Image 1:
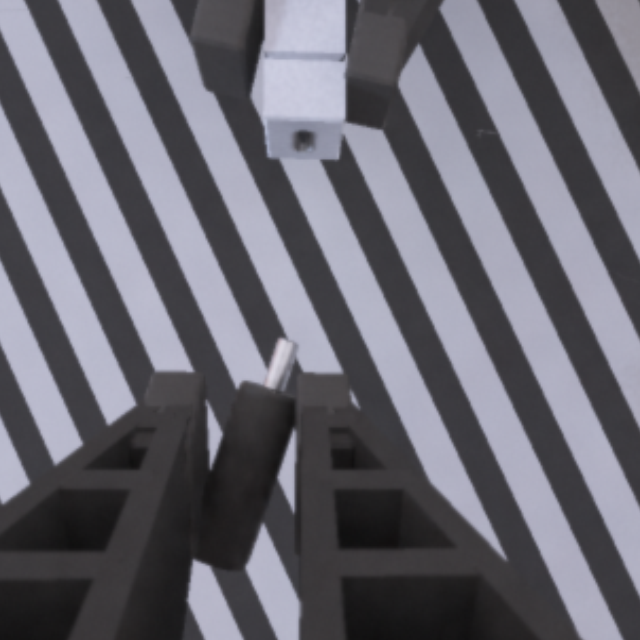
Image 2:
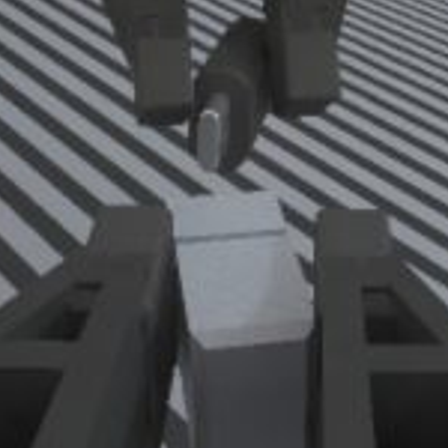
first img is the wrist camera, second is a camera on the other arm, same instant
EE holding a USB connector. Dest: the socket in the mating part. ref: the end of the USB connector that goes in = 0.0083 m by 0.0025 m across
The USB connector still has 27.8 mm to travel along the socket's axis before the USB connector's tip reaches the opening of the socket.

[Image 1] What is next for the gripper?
Tilt the USB connector's back end 18° to the right and 4° nearer to the camera, pivoting on its tip. Twist it 3° clockwise, as seen from its back end. Shift the USB connector 1.6 mm to the right. Then push it straight in.

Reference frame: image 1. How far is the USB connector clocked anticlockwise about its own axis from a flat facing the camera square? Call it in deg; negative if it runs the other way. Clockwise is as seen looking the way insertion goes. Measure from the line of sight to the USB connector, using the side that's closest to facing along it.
5
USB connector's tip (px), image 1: (289, 340)
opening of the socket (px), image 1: (303, 141)
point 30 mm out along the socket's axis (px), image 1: (301, 357)
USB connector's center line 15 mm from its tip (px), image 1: (254, 446)
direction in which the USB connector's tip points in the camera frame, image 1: [0.31, -0.95, 0.05]
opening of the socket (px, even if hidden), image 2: (222, 262)
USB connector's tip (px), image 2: (208, 142)
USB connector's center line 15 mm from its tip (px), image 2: (231, 100)
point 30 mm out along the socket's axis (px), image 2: (193, 135)
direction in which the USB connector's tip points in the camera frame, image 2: [-0.09, 0.42, -0.90]
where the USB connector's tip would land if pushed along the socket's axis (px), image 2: (238, 261)
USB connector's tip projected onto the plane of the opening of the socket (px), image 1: (292, 141)
